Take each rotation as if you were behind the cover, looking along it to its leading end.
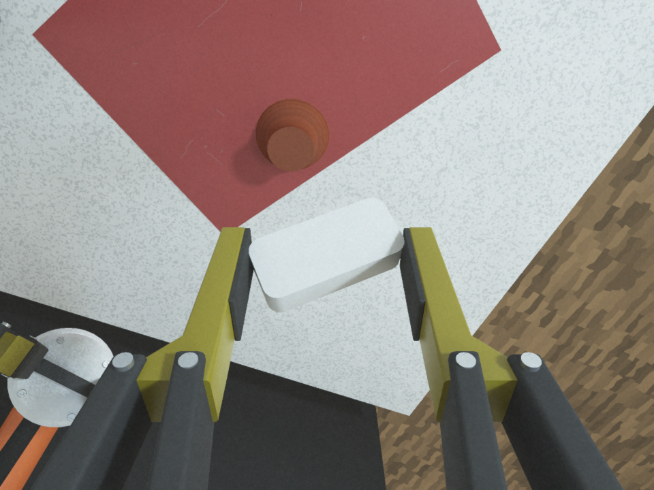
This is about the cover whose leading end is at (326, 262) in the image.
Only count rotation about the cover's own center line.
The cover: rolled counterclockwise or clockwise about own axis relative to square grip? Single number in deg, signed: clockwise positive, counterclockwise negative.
-23
